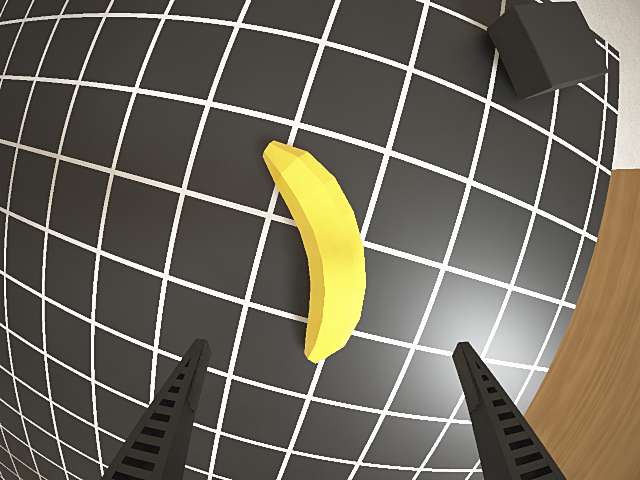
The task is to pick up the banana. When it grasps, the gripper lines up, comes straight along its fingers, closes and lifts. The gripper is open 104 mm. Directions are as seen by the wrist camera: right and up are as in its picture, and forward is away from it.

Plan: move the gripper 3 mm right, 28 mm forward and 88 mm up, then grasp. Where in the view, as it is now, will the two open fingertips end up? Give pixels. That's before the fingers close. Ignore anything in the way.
(232, 150) and (439, 158)

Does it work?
No.

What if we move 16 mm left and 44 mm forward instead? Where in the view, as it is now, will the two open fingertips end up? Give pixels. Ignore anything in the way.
(208, 320) and (397, 325)

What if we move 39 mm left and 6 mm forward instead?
(137, 335) and (365, 350)

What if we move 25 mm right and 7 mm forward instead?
(270, 344) and (495, 339)
